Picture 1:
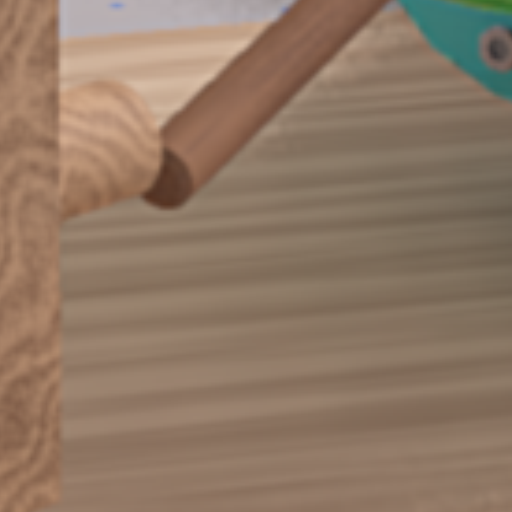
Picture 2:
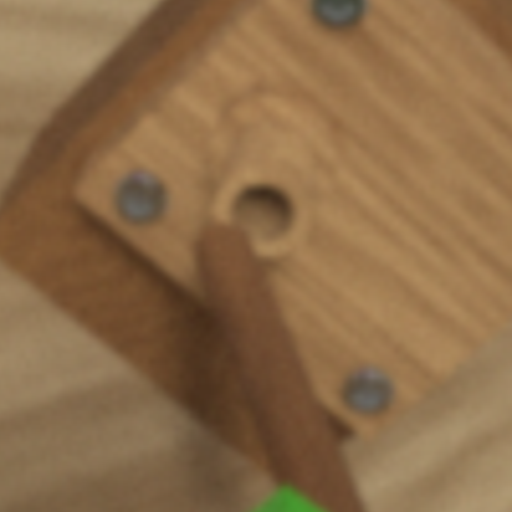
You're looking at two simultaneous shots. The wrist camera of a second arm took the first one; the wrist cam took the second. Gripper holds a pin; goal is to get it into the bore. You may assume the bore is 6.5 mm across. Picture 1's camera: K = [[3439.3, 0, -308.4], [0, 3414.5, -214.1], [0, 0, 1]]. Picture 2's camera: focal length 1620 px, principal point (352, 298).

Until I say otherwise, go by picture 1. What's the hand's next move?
Swing the pin's tail end 15° toward the bottom of the picture and 9° to the near side, pivoting on its tip. Move the pin 4.2 mm toward the top of the picture. Then push it straight in.
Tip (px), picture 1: (155, 181)
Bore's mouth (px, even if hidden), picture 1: (114, 138)
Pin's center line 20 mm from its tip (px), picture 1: (261, 80)
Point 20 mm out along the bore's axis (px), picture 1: (275, 87)
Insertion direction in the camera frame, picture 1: [-0.75, 0.15, -0.65]
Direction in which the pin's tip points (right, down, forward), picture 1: [-0.55, 0.34, -0.77]
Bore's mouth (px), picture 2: (262, 213)
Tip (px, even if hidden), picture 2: (221, 245)
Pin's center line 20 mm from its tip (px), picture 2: (263, 353)
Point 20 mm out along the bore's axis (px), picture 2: (241, 311)
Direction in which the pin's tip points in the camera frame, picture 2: [-0.25, -0.50, 0.83]
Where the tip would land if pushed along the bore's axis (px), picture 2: (224, 230)
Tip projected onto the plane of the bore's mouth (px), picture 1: (127, 191)
